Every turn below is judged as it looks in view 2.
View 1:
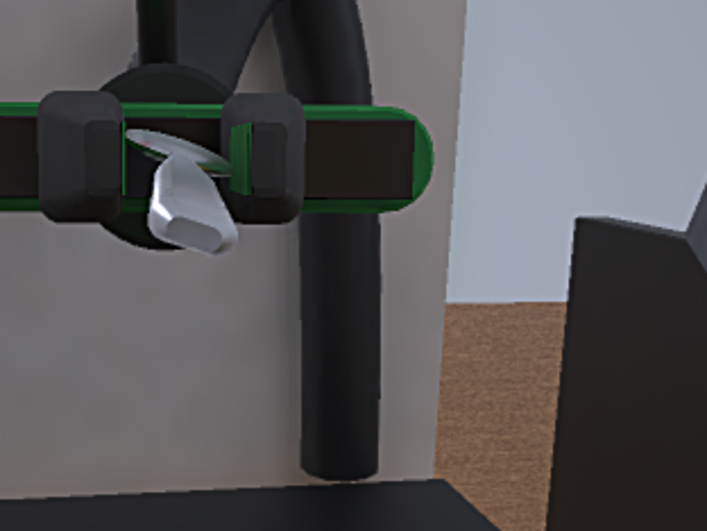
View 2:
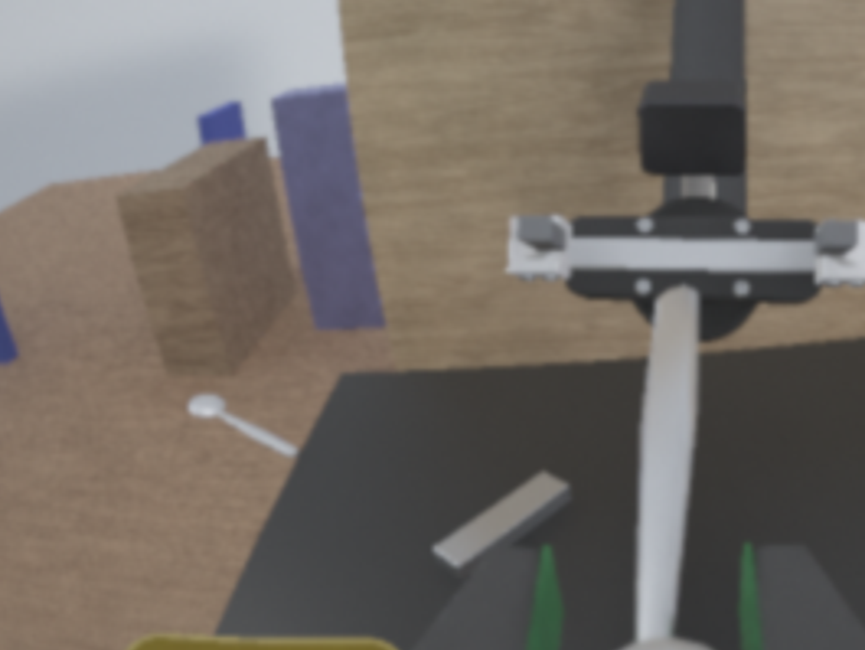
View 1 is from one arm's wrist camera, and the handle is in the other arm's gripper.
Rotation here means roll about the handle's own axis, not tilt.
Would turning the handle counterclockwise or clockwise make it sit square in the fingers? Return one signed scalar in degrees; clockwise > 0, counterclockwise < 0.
+18
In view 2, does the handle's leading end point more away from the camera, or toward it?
away
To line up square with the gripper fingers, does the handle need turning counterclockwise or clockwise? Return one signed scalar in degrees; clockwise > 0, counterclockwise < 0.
+18
